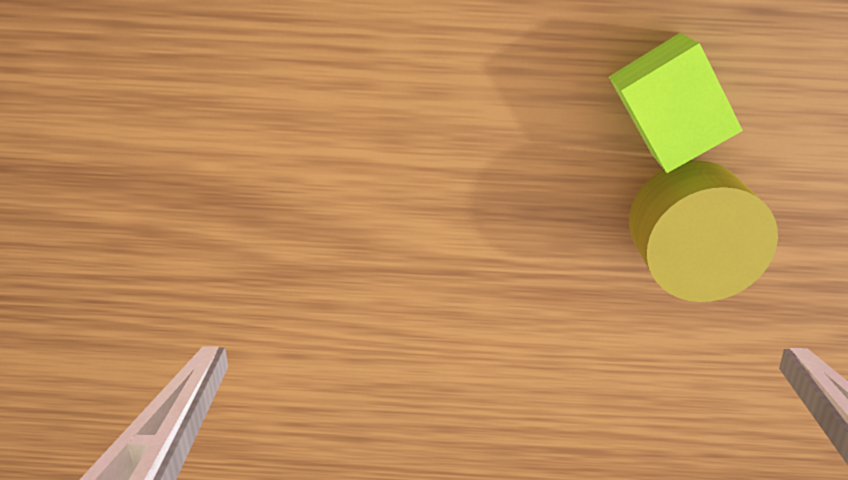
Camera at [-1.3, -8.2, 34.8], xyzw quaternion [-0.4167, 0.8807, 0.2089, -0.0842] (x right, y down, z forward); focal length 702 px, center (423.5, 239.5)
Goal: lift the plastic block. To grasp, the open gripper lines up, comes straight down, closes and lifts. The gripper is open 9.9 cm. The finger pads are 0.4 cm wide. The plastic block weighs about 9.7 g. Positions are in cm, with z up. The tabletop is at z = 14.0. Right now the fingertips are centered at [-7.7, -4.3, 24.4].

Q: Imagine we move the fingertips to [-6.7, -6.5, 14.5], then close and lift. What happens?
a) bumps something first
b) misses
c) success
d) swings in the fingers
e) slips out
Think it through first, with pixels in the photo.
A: Open fingertips: [347, 97] and [687, 94]
Their height above the table: 0.5 cm
Way in: a finger hits the plastic block at [704, 97].
Answer: a
